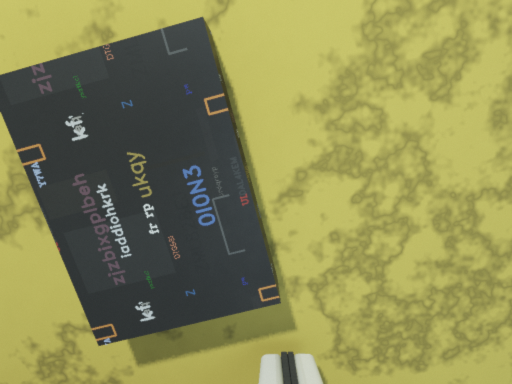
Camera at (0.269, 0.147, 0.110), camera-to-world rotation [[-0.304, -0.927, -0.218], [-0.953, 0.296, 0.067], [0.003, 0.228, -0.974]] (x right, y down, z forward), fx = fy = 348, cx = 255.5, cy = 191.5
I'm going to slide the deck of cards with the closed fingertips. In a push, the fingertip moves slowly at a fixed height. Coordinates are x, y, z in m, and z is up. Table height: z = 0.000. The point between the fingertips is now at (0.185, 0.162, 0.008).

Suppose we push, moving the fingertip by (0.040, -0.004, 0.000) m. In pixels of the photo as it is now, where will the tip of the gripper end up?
(262, 257)

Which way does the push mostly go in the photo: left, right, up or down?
up

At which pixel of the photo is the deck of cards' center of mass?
(153, 192)

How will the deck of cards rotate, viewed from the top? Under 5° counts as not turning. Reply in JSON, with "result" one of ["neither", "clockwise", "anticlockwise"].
{"result": "anticlockwise"}
